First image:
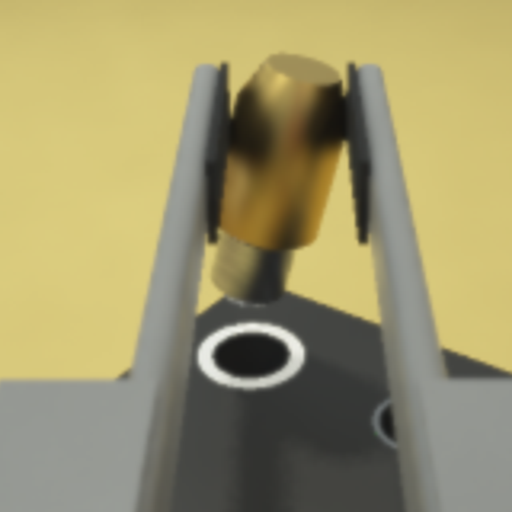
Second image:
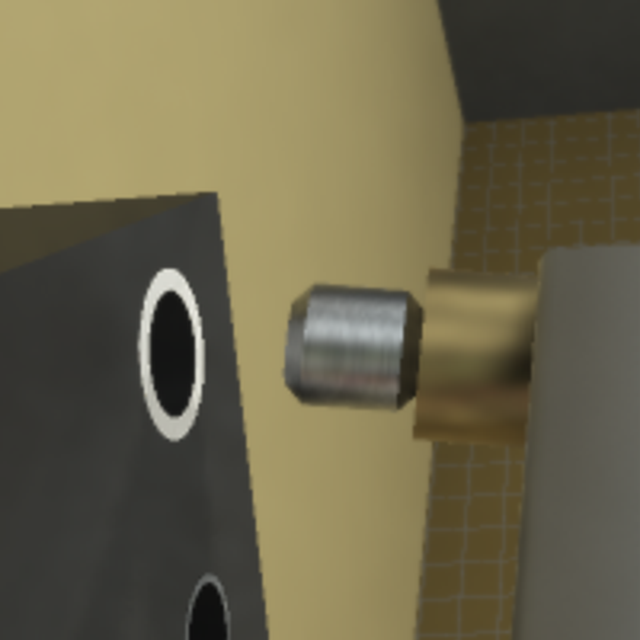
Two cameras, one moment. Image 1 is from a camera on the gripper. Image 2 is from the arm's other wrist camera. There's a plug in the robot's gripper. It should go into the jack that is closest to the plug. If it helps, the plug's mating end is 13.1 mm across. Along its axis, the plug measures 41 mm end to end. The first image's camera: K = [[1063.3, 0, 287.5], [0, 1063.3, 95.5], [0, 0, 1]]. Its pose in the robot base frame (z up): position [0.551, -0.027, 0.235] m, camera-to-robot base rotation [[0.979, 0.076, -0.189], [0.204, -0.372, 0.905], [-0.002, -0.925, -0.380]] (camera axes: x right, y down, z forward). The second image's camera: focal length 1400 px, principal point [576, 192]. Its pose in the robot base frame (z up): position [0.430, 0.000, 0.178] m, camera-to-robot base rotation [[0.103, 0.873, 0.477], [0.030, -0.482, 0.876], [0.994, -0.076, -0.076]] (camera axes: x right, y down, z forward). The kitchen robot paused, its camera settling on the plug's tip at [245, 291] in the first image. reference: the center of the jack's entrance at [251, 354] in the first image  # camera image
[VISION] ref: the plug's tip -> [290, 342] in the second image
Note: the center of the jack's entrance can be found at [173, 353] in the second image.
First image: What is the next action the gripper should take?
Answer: Tilt the plug's tail end 14° to the left, pivoting on its tip. Move the plug 0.8 mm to the right. Then slide it straight in.
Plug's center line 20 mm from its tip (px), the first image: [272, 188]
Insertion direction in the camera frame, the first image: [0.00, 0.92, 0.38]
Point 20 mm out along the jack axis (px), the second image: [354, 341]
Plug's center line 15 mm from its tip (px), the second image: [430, 353]
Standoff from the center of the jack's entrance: 13.2 mm
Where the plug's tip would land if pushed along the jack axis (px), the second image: [170, 350]
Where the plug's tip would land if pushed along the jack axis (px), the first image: [246, 355]
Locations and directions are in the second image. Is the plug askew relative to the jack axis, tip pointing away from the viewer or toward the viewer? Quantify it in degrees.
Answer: 11° toward
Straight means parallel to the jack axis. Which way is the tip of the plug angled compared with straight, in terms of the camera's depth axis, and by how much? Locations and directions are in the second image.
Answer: Toward the camera, 11°
